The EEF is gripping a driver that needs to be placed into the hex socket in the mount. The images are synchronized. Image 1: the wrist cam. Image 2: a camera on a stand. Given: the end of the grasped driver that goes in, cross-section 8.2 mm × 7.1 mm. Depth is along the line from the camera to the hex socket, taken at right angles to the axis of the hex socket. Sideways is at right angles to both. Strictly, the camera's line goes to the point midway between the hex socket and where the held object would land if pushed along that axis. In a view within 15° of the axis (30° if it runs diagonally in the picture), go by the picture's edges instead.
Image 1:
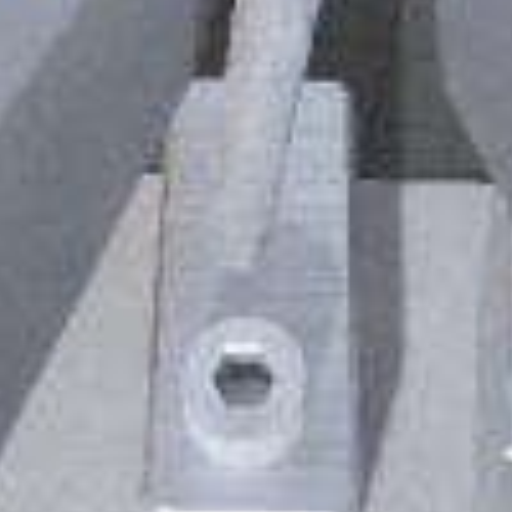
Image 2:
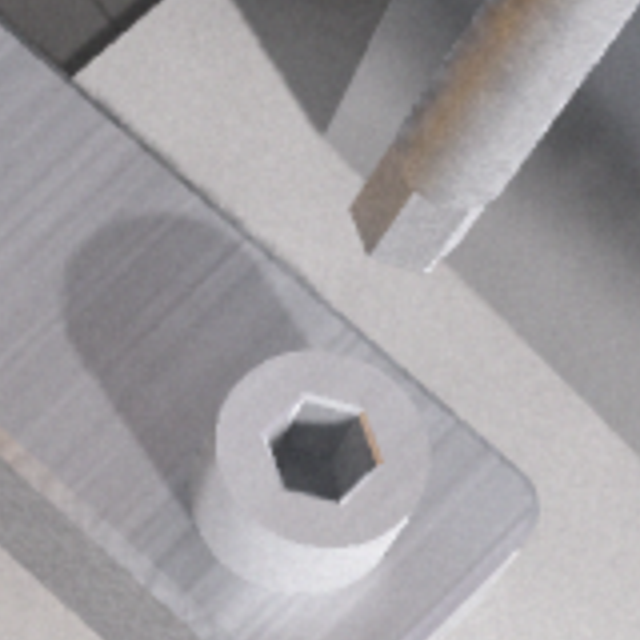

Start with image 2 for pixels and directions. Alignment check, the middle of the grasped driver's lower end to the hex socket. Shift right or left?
Right
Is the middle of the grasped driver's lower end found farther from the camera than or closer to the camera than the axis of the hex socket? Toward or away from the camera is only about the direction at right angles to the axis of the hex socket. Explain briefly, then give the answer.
Image 2: tip at (401, 228), hex socket at (322, 448)
Image 1: tip at (235, 242), hex socket at (243, 377)
Let g be the gap along the axis, d the offset away from image 2's camera, and s the offset to the right in image 2
s ≈ -3.0 mm
In image 2 it looks 16.2 mm out along the axis: 0.46 g + 0.89 d + 0.01 s = 16.2
In image 1 it looks 0.3 mm across the axis (right is positive): 0.99 d + 0.15 s = 0.3
Solving: g = 33.8 mm, d = 0.8 mm
Final answer: Farther
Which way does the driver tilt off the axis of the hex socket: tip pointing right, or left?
Left
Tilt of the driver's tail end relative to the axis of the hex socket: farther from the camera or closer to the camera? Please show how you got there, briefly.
Tip at (401, 228)
20 mm back along its center line: (504, 81)
If it were straight, that would be at (477, 93)
The difference has a component of 24.5 px farther from the camera
At about 13.13 px/mm, that's 24.5 / 13.13 = 1.9 mm
Its tail end leans asin(1.9 / 20) = 5° that way, so its tip points closer to the camera
Final answer: Farther
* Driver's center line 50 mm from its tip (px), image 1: (270, 41)
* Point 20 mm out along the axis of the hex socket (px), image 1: (238, 315)
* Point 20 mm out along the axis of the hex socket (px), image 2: (385, 341)
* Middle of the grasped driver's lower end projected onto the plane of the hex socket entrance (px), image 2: (292, 423)
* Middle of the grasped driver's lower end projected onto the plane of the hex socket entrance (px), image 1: (243, 355)
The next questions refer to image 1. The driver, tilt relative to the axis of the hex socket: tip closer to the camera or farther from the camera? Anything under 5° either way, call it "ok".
ok
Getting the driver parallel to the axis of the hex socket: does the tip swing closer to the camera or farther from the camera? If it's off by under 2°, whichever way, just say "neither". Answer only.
Closer
